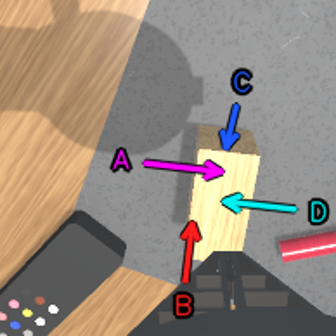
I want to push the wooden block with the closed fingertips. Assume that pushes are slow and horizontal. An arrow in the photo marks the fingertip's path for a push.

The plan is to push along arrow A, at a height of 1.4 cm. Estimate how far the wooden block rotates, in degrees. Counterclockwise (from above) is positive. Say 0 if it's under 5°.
-44
